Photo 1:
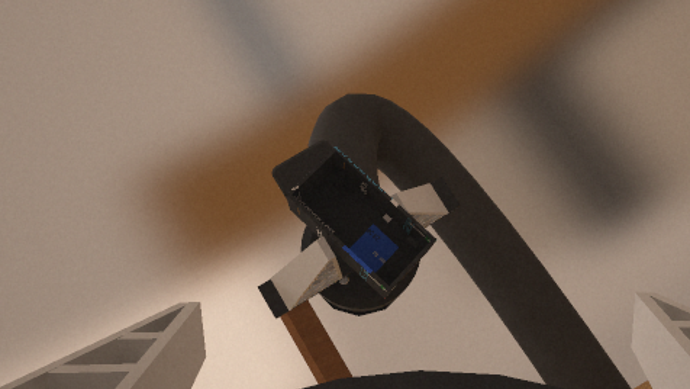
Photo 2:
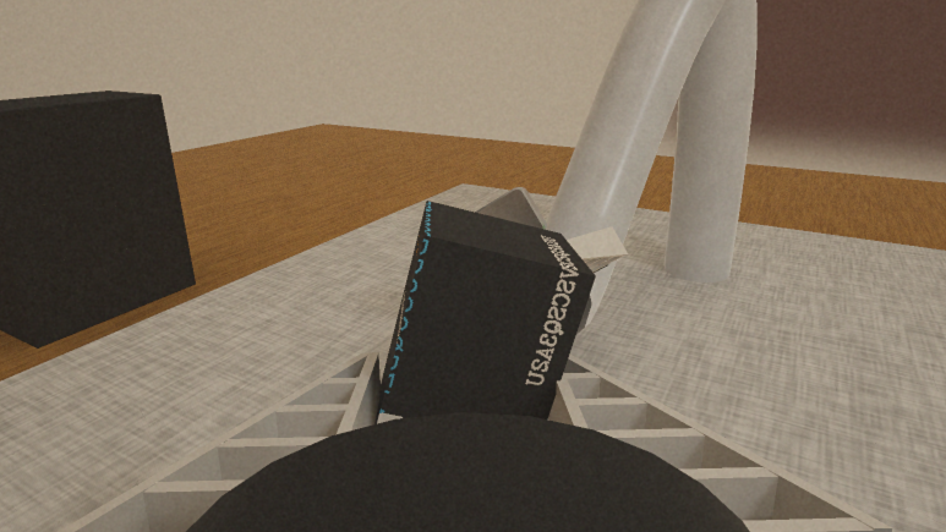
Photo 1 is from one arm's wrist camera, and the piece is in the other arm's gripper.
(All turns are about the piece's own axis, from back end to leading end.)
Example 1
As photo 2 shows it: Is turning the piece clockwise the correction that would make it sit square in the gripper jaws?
no
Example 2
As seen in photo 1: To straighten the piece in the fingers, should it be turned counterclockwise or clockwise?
clockwise
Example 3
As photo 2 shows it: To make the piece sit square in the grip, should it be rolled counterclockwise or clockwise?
counterclockwise
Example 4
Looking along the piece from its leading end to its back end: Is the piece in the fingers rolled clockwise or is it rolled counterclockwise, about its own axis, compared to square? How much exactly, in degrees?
counterclockwise, 16°
